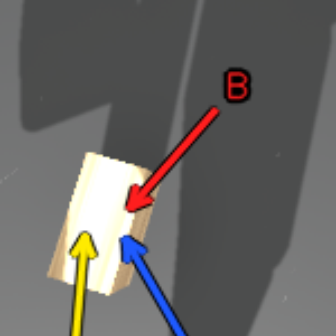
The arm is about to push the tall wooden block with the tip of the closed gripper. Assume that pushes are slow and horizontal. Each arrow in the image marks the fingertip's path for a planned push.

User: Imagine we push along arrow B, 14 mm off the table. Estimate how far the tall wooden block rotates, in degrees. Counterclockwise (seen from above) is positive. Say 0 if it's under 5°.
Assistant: 0
